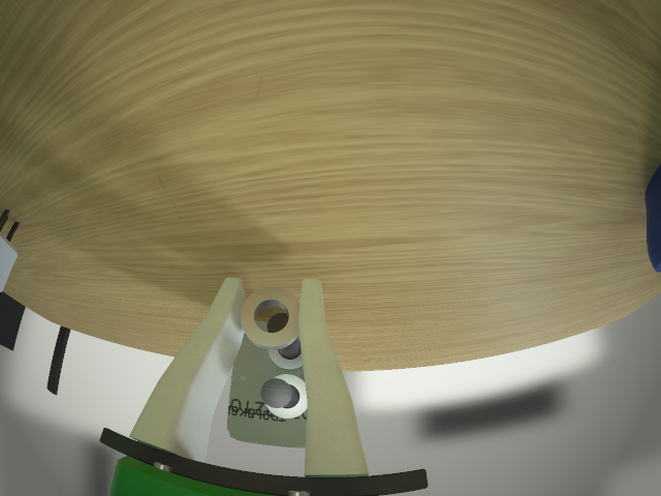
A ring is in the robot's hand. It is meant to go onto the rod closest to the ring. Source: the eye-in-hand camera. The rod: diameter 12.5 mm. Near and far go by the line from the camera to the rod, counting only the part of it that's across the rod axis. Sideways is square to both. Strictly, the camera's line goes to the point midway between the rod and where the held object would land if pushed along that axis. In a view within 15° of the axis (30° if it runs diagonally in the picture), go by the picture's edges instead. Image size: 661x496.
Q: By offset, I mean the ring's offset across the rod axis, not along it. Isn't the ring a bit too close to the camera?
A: No
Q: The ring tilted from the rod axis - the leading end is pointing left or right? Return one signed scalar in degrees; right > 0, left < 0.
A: -4
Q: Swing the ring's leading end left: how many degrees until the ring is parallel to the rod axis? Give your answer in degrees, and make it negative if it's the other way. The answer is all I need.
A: -4
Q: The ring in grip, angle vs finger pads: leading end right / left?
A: left
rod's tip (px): (281, 326)
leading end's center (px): (272, 320)
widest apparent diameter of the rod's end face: 29 px
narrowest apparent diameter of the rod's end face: 27 px
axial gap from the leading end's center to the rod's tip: 1.3 mm
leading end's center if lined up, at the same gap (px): (281, 325)
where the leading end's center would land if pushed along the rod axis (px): (272, 321)
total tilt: 5°
